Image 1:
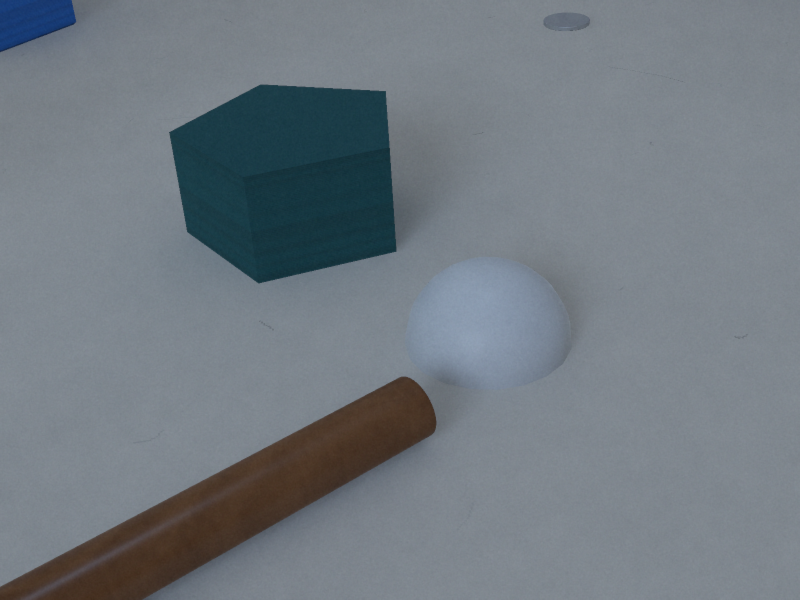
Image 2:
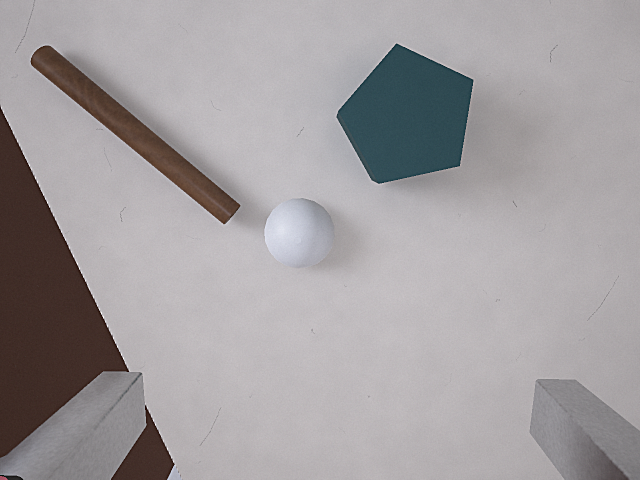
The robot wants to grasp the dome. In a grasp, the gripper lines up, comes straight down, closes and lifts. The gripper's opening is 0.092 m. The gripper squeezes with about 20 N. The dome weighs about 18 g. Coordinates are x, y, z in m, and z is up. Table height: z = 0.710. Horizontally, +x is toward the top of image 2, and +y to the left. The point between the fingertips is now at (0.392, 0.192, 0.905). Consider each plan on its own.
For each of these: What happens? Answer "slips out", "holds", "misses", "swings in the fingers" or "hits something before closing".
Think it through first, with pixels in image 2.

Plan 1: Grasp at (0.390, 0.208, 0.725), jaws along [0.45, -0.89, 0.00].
Open fingertips: (242, 279) and (367, 217)
Their height above the table: 0.015 m
Way in: clear.
The fingers overlap it by 0.009 m from their tips.
They meet a corner or a slope.
That's too steep for friction to hold.
Answer: slips out

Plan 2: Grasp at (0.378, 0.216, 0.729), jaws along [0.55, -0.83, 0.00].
Open fingertips: (234, 304) and (350, 229)
Their height above the table: 0.019 m
Way in: clear.
The fingers overlap it by 0.005 m from their tips.
They meet a corner or a slope.
That's too steep for friction to hold.
Answer: slips out
